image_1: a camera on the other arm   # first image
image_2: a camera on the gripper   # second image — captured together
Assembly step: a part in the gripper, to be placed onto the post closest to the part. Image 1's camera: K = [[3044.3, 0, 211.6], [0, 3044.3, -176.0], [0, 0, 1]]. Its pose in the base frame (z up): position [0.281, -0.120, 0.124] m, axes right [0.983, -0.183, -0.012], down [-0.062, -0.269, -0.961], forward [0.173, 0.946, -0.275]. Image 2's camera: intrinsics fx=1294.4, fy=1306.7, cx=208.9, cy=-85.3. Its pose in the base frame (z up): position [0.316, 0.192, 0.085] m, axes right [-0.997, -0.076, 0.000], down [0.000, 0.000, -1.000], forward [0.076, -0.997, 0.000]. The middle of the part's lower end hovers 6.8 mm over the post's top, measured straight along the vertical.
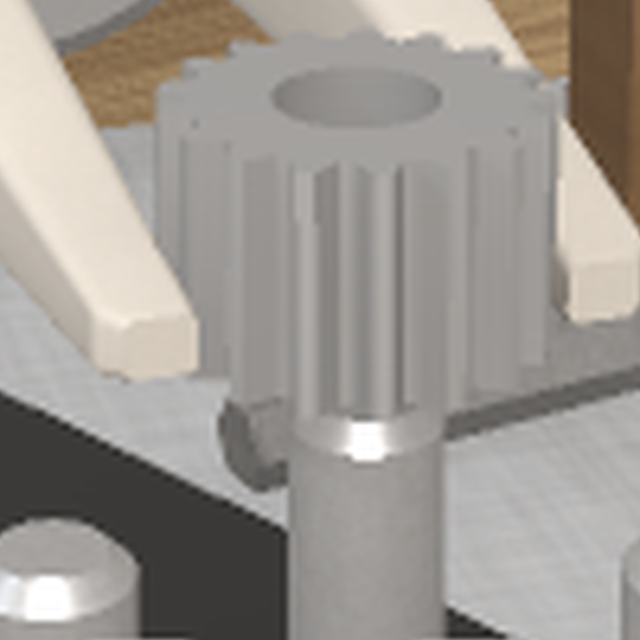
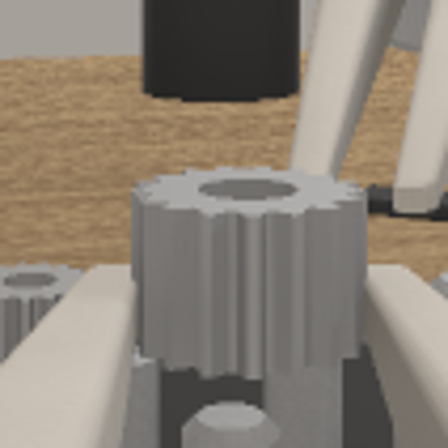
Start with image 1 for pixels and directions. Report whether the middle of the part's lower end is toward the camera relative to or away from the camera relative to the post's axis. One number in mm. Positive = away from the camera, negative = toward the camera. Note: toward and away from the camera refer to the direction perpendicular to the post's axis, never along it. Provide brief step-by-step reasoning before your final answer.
Image 1: bottom at [356, 330], post at [366, 396]
Image 2: bottom at [248, 338], post at [230, 416]
Let g be the gap along the axis, d the offset away from image 1's camera, and s the offset to the right in image 1
s ≈ -0.7 mm
In image 1 it looks 4.2 mm out along the axis: 0.89 g + 0.45 d = 4.2
In image 2 it looks 7.7 mm out along the axis: 0.93 g - 0.34 d + 0.1 s = 7.7
Solving: g = 6.8 mm, d = -4.2 mm
=> -4.2

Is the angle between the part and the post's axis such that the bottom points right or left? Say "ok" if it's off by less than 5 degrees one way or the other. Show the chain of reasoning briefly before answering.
Bottom at [356, 330]
10 mm back along its center line: [356, 184]
If it were straight, that would be at [356, 184]
The difference has a component of 0.0 px left
At about 15.95 px/mm, that's 0.0 / 15.95 = 0.0 mm
Its top leans asin(0.0 / 10) = 0° that way
=> ok
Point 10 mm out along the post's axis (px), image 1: [366, 256]
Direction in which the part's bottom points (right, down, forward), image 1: [0.01, 0.96, 0.28]
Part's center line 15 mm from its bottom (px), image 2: [248, 196]
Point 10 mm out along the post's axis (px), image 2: [230, 319]
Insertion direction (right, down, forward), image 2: [0.00, 1.00, 0.00]
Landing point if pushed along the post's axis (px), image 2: [248, 402]
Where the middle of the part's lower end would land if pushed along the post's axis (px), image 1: [356, 426]
